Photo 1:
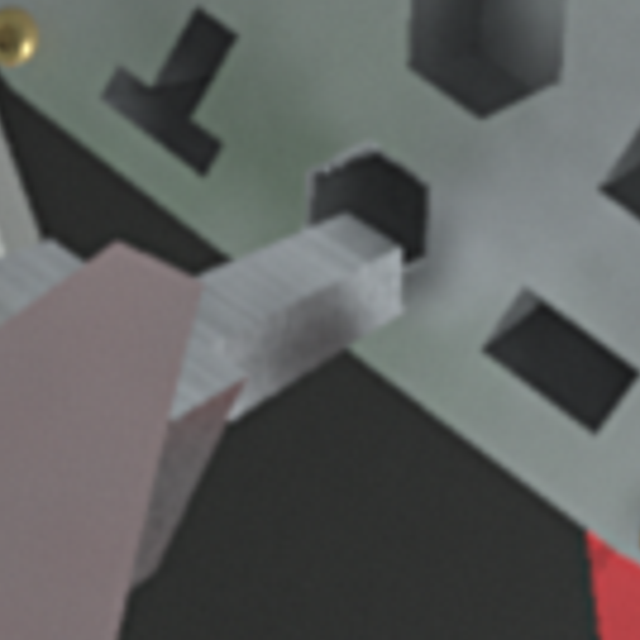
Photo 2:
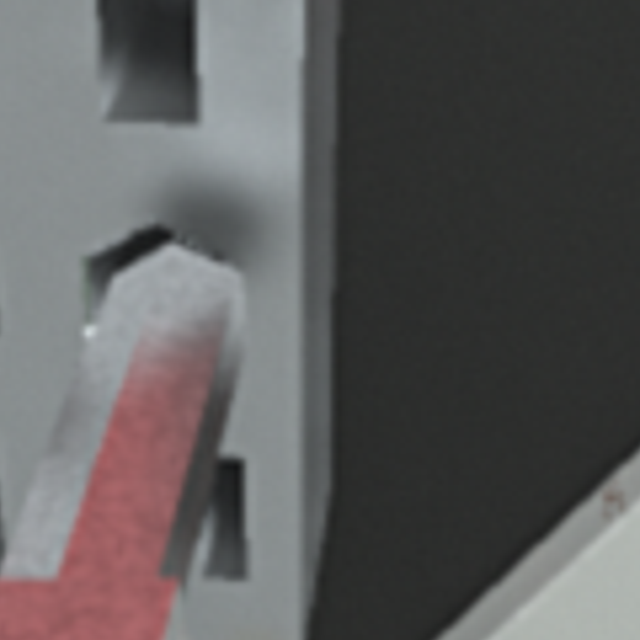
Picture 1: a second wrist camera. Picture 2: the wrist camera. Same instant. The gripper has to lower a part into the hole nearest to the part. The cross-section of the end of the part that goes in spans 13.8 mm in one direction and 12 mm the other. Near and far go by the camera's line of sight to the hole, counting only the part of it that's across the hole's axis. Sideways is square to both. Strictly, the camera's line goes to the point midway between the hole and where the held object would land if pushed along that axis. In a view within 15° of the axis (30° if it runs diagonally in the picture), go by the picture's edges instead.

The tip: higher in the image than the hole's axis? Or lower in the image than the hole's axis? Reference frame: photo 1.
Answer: Lower
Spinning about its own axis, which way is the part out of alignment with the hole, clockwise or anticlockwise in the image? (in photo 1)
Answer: It's out anticlockwise.
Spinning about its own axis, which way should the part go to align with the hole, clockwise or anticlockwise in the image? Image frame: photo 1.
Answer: It should go clockwise.
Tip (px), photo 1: x=349, y=277
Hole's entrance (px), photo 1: x=366, y=216
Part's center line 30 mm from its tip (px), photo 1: x=222, y=344
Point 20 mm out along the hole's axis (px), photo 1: x=290, y=249
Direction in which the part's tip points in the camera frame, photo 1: [0.27, -0.22, 0.94]
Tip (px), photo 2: x=181, y=306
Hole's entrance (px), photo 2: x=157, y=298
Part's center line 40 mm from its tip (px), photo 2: x=93, y=584
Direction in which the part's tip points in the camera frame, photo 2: [0.00, -0.64, 0.77]
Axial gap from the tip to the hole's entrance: 7 mm
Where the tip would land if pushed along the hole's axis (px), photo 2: x=195, y=266
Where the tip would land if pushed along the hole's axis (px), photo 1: x=375, y=263
